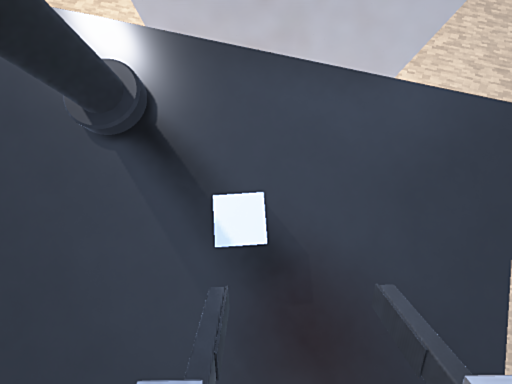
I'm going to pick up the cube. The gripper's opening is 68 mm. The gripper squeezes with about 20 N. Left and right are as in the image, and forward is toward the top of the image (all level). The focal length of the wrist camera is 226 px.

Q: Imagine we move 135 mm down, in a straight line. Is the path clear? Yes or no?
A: Yes
